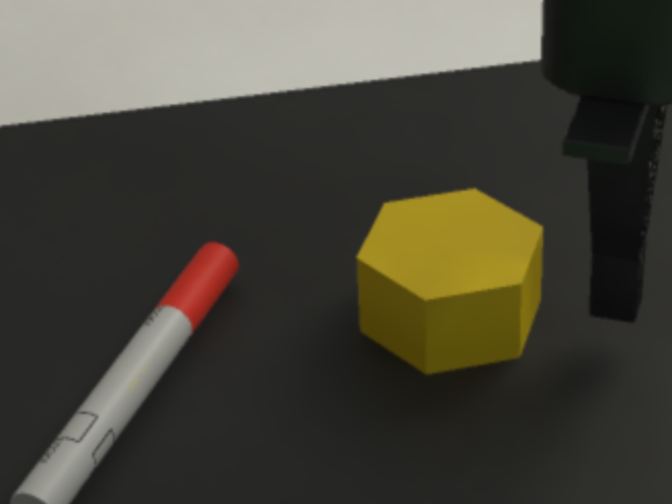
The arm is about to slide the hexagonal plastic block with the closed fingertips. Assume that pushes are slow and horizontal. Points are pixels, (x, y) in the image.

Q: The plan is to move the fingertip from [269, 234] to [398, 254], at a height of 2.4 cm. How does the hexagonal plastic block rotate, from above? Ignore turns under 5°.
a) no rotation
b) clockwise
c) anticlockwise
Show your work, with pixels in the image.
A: In the image, it goes mostly right.
The center of mass is at [451, 279]. Projected to the push's height, it's at [451, 264].
The push's line passes through the center of mass.
Pushing right, through the center of mass, slides it with almost no turn.
Answer: a
